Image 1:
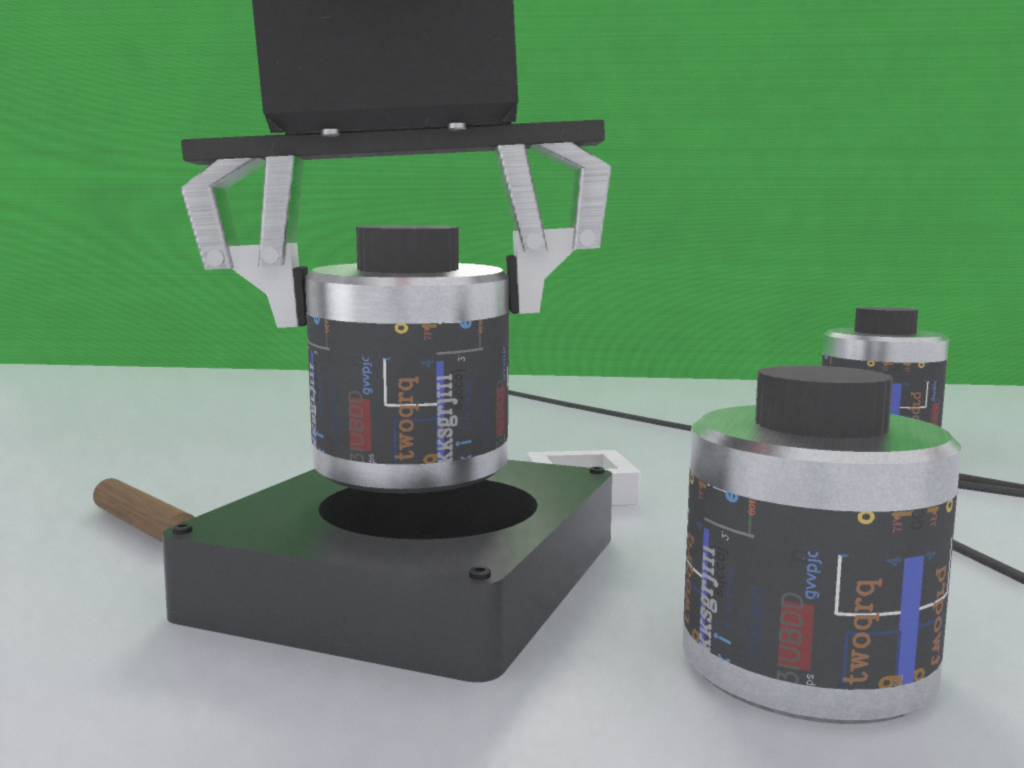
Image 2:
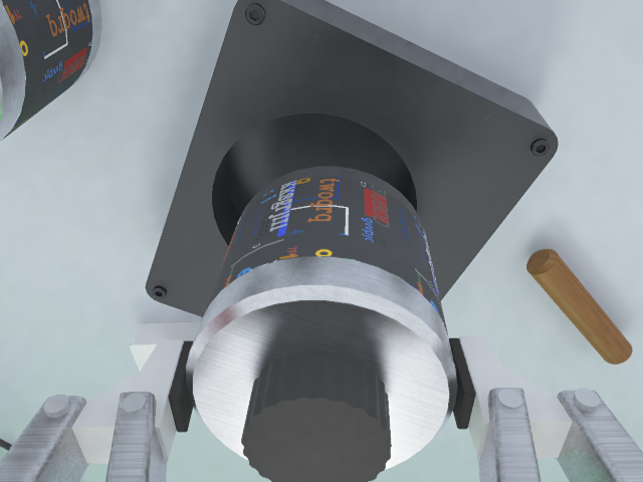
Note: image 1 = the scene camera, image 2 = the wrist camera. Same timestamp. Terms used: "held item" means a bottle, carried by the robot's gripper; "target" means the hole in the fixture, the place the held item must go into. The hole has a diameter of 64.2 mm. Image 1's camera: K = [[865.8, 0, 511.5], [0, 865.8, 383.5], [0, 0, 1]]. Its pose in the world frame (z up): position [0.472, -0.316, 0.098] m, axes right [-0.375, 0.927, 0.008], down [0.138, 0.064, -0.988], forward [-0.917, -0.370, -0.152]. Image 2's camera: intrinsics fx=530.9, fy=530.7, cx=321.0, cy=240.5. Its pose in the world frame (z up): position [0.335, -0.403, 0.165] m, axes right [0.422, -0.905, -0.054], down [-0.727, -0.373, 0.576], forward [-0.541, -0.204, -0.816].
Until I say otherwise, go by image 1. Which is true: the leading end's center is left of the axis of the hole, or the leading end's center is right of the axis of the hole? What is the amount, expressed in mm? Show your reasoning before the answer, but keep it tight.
Leading end at (411, 463), hole at (429, 503)
Gap along the axis ≈ 10.3 mm
Pushed straight in, it lands at (411, 496)
Its miss has a component of 17.5 px left
Scale that way ≈ 3.35 px/mm
Offset = 17.5 / 3.35 = 5.2 mm
Answer: Left, 5.2 mm
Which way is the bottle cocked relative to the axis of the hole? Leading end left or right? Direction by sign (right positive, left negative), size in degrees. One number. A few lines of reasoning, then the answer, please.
Leading end at (411, 463)
50 mm back along its center line: (408, 298)
If it were straight, that would be at (409, 297)
The difference has a component of 0.7 px left
At about 3.45 px/mm, that's 0.7 / 3.45 = 0.2 mm
Its rear end leans asin(0.2 / 50) = 0° that way
Answer: 0
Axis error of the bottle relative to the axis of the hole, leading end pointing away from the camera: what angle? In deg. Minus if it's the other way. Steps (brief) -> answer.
If it were straight, the bottle would be seen about 76° from end-on
It's seen about 73° from end-on
Its rear end leans 76 - 73 = 3° towards the camera, so its leading end points away from the camera
Answer: 3
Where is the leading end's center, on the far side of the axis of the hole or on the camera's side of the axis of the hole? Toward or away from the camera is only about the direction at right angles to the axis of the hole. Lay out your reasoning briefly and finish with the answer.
Image 1: leading end at (411, 463), hole at (429, 503)
Image 2: leading end at (330, 251), hole at (313, 210)
Let g be the gap along the axis, d the offset away from image 1's camera, and s the offset to the right in image 1
s ≈ -5.2 mm
In image 1 it looks 12.2 mm out along the axis: 0.96 g + 0.29 d = 12.2
In image 2 it looks 11.6 mm out along the axis: 0.53 g + 0.83 d + 0.14 s = 11.6
Solving: g = 10.2 mm, d = 8.3 mm
Answer: Far side
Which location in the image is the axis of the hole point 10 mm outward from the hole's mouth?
(429, 470)
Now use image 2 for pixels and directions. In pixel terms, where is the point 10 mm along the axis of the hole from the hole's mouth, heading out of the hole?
(311, 228)
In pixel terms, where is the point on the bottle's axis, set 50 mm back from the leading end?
(321, 371)
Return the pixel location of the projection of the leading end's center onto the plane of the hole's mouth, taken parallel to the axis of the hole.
(331, 232)
